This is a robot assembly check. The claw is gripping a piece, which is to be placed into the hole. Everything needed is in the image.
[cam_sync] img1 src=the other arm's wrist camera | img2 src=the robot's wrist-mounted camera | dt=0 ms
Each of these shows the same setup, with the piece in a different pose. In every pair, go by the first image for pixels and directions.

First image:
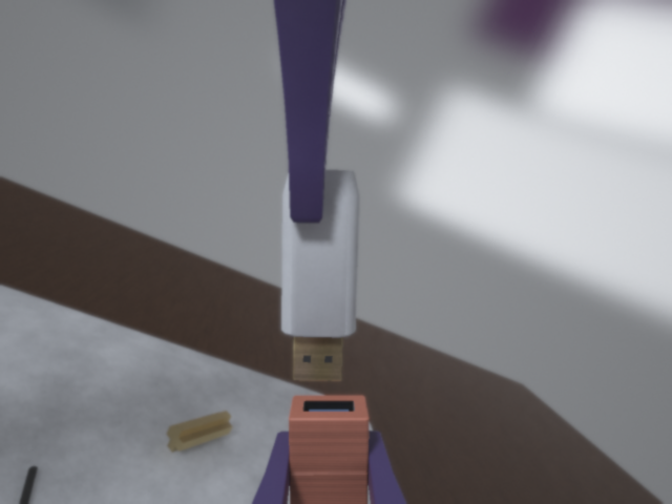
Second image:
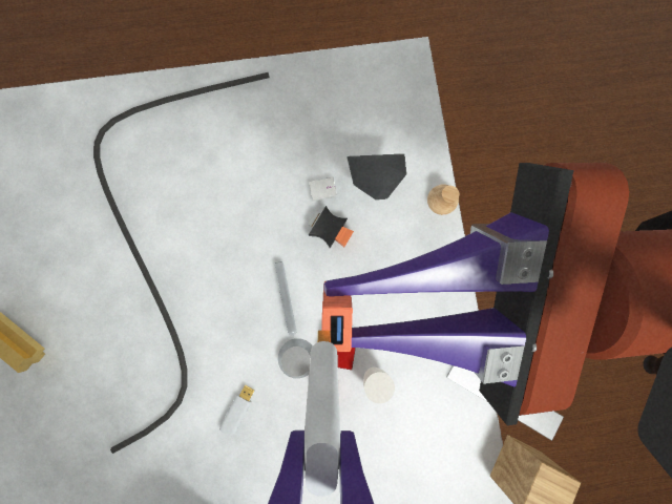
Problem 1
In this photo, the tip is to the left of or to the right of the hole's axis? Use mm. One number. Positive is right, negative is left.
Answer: -2.8

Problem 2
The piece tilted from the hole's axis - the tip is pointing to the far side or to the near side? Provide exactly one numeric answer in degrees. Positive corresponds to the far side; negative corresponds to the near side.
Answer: 1

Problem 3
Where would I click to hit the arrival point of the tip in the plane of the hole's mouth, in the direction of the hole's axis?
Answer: [317, 396]

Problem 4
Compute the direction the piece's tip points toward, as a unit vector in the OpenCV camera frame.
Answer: [-0.02, 0.99, 0.12]

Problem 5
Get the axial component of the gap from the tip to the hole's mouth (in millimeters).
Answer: 5.2 mm

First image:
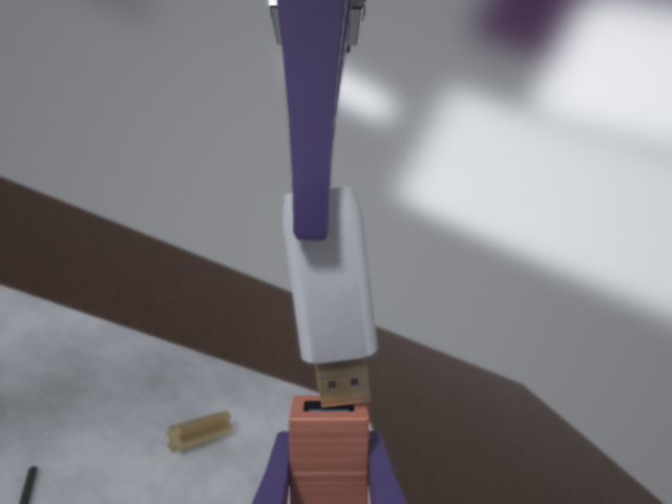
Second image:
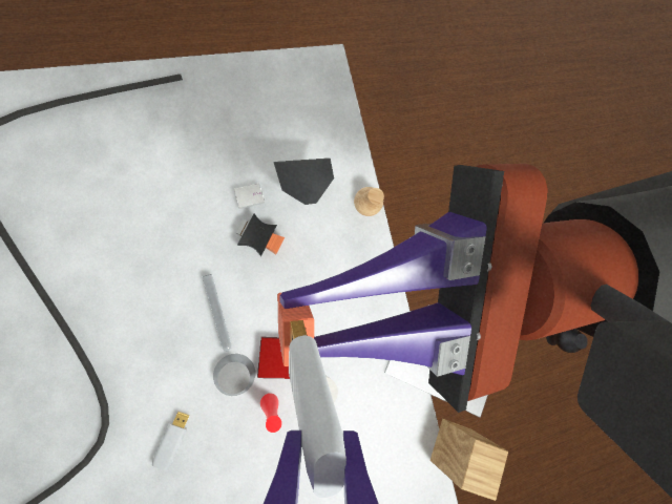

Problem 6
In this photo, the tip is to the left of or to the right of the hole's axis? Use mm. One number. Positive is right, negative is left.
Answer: 4.1

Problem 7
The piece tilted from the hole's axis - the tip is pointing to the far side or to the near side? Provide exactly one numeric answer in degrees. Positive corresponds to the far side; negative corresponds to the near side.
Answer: 1

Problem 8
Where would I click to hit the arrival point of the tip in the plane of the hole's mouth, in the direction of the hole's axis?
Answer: [345, 403]

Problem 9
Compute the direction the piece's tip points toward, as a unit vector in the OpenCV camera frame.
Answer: [0.12, 0.98, 0.13]

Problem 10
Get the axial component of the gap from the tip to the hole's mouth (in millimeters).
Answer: 0.9 mm

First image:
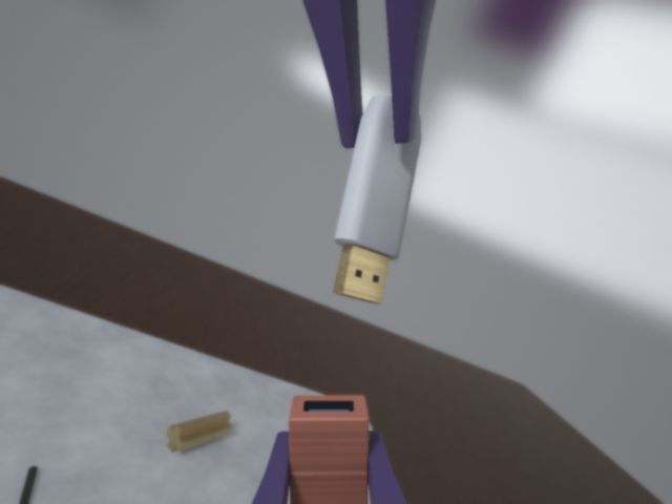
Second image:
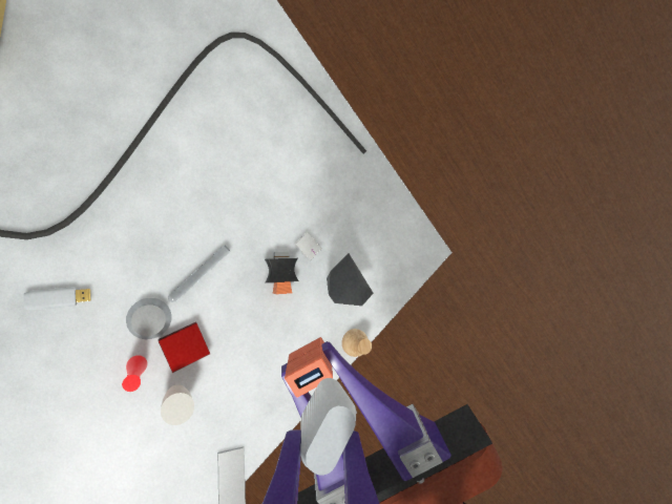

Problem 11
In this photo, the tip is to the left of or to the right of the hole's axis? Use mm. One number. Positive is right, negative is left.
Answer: 6.8

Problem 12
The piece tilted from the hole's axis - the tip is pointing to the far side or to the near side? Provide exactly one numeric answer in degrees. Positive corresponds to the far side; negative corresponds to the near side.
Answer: -17

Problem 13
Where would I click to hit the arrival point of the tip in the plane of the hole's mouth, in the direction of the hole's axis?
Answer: [356, 399]

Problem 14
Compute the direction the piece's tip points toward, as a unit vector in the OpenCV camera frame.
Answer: [-0.21, 0.96, -0.18]

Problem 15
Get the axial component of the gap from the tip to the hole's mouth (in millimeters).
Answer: 25.8 mm

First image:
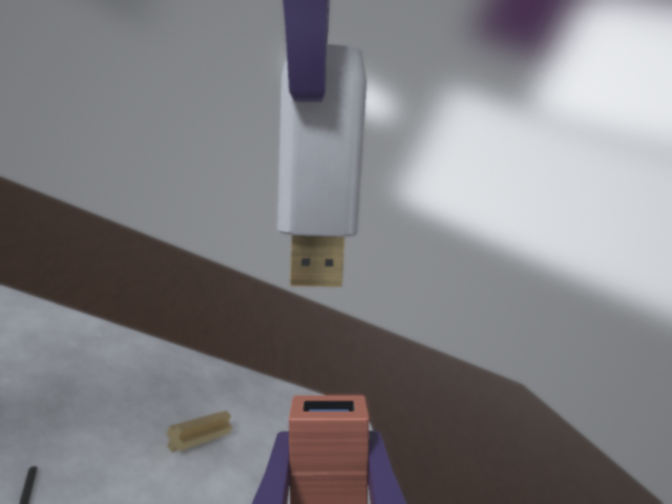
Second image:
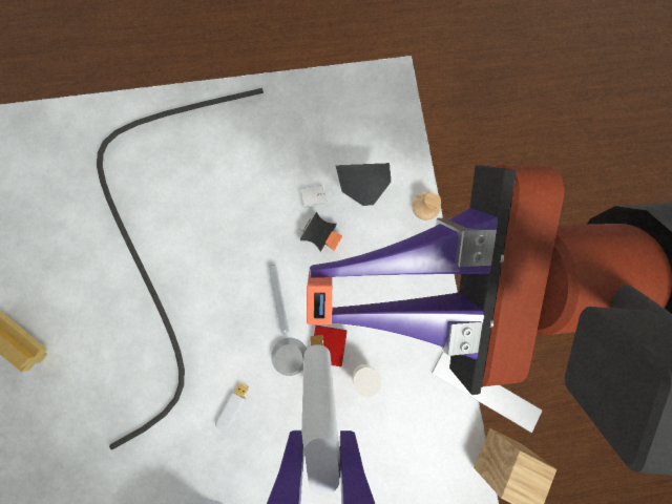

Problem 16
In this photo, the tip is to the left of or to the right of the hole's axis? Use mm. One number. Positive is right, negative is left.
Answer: -3.1

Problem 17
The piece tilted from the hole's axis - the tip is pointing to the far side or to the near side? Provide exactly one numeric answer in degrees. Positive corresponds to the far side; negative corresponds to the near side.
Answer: 3

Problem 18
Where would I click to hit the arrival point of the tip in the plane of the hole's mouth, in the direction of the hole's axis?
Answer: [316, 406]

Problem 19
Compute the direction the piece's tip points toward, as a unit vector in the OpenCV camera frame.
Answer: [-0.05, 0.99, 0.15]

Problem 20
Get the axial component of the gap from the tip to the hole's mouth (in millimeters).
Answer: 30.1 mm

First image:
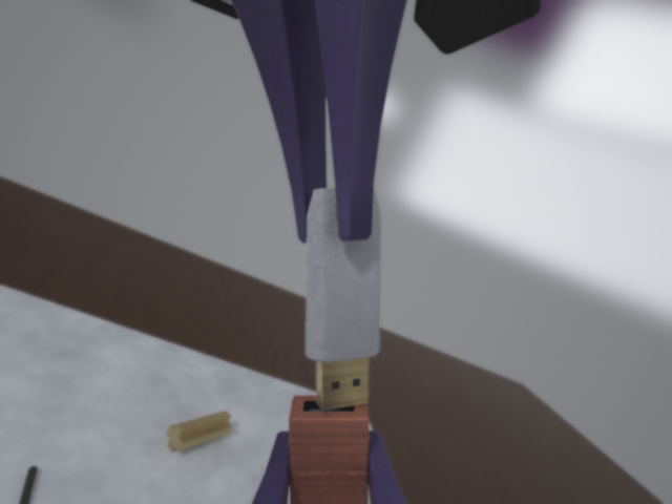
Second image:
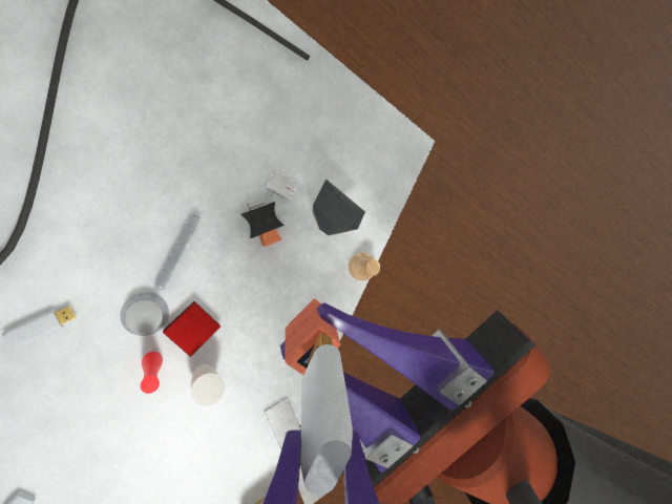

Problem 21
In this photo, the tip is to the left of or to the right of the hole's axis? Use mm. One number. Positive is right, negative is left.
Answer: 3.2

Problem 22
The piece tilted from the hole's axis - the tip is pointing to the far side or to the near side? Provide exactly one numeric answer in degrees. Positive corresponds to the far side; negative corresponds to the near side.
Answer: -5

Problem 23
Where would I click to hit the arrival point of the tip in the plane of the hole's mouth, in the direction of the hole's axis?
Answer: [342, 405]

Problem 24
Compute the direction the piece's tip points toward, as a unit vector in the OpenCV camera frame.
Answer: [-0.01, 1.00, 0.02]

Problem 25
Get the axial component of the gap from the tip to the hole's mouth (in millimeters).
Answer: 0.5 mm
